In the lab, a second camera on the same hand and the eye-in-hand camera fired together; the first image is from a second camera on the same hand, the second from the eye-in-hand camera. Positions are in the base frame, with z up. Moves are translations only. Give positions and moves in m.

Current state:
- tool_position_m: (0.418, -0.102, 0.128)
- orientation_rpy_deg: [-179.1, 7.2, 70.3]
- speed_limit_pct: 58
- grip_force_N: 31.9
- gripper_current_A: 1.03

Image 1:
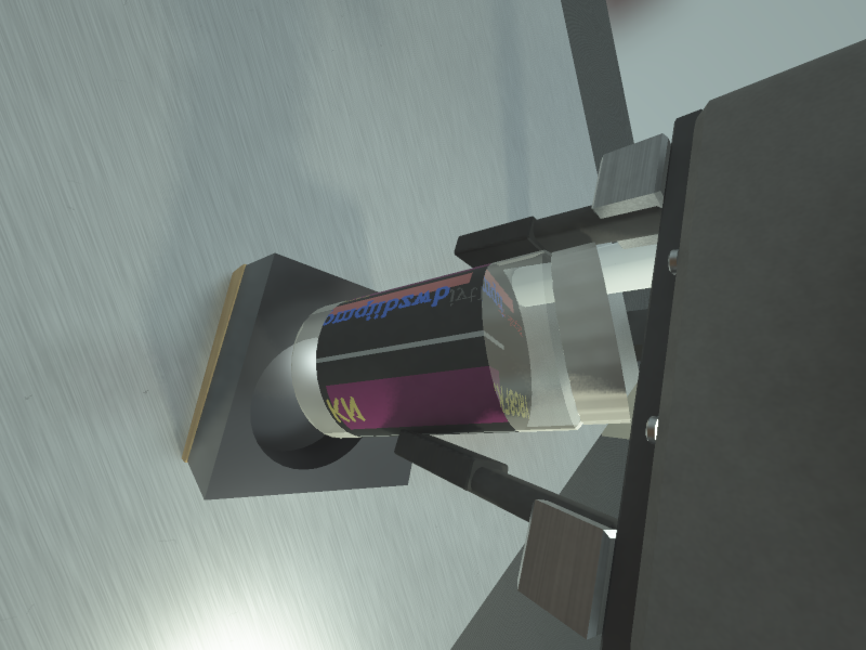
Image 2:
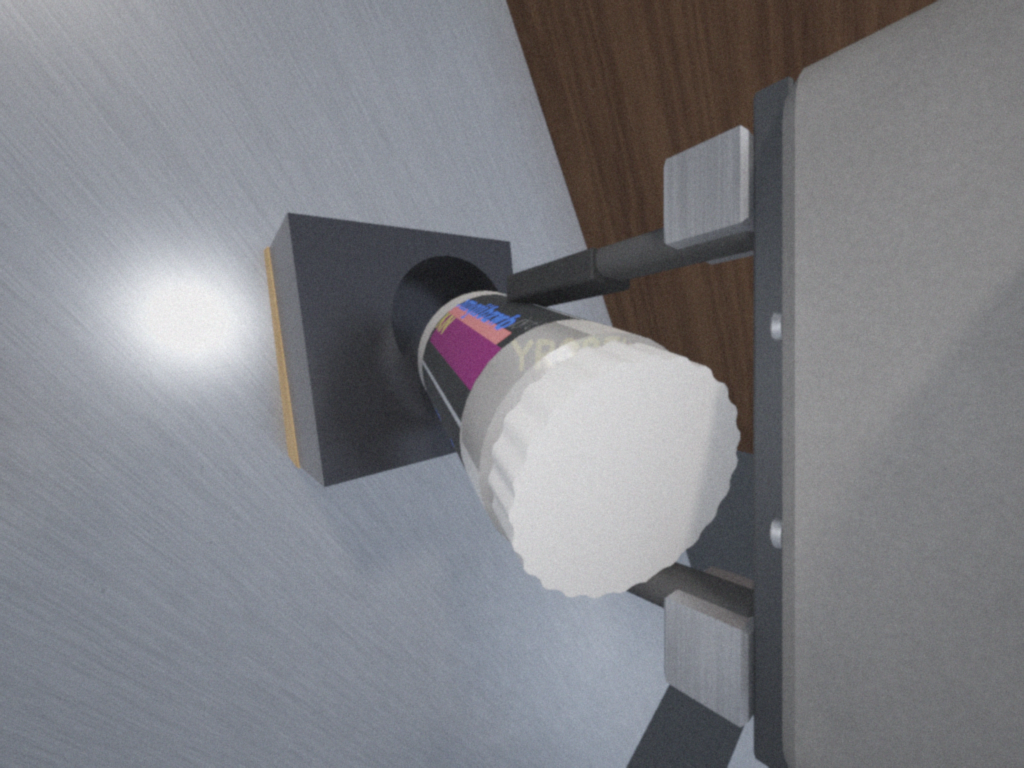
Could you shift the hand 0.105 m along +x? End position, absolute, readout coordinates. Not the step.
(0.523, -0.102, 0.128)
